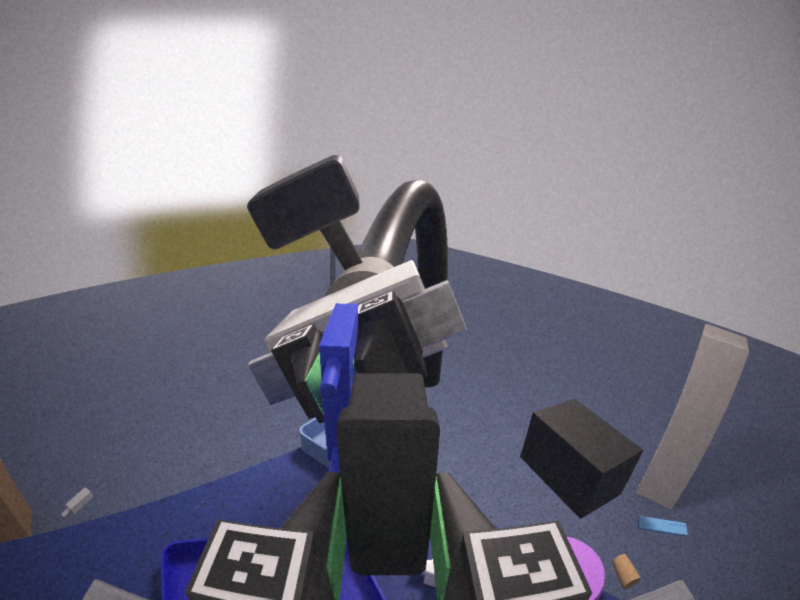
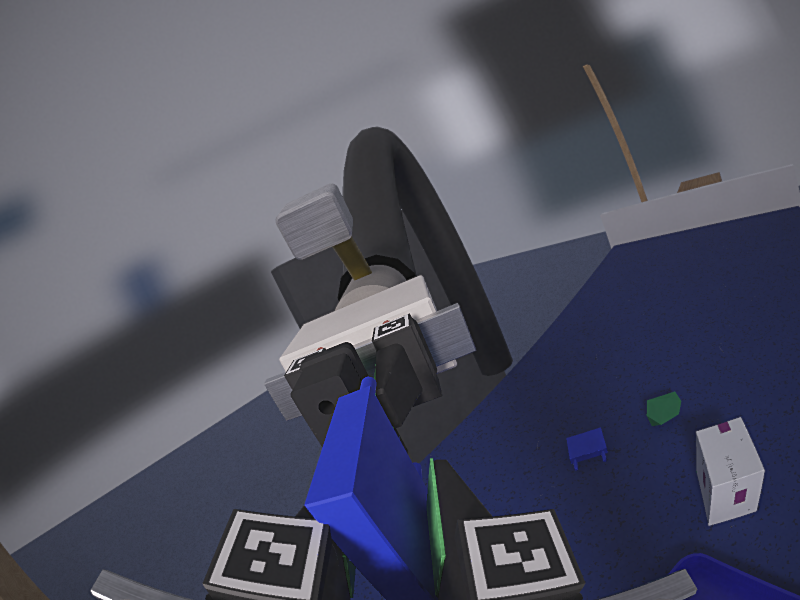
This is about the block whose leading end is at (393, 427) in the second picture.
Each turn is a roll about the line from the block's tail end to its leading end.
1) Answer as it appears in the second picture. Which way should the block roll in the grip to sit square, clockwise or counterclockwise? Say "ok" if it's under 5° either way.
clockwise
